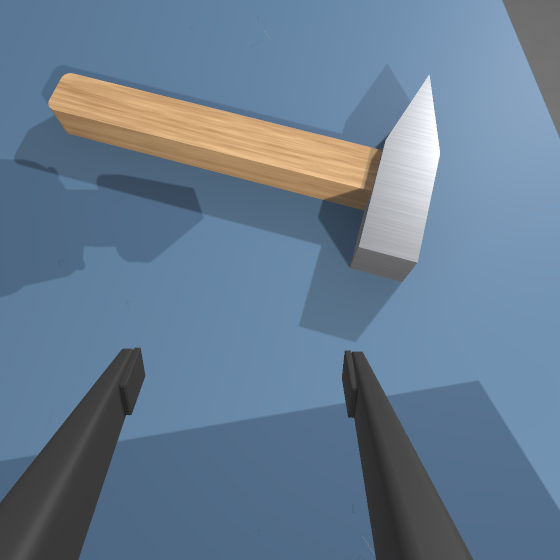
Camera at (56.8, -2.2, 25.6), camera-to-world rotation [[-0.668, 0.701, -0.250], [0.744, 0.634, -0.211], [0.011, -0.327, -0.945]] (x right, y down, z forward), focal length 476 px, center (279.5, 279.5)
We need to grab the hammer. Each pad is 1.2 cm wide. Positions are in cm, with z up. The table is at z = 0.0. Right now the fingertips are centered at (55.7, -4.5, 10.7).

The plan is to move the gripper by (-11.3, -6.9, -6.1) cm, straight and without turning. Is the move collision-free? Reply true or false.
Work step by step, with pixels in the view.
Path of the gripper's tip: (243, 362) to (303, 132)
Height above the table: 10.7 cm to 4.7 cm
Nothing is in the way.
Answer: true

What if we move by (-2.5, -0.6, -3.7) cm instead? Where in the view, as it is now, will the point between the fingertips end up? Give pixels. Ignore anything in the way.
(280, 321)

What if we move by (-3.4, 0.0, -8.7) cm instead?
(300, 340)

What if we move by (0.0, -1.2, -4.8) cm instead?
(228, 361)

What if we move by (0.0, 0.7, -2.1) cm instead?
(261, 385)
